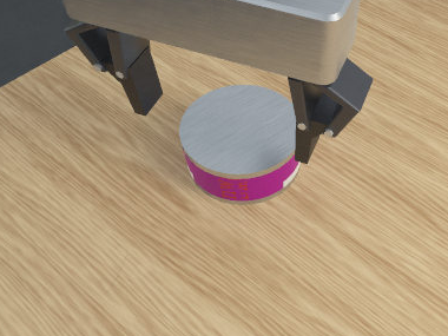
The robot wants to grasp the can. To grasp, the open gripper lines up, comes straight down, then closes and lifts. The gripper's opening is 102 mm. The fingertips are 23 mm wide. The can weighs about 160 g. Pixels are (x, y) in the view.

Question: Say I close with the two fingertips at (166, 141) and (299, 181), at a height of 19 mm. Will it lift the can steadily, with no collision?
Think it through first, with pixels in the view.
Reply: Way in: clear.
The fingers overlap it by 16 mm from their tips.
Width at the pads: 82 mm
Once gripped, the pads press on it about 15° from head-on.
Weight: about 160 g
Center of mass: (243, 143), 19 mm horizontally from the middle of where it's gripped
The pads can hold that.
Answer: Yes.
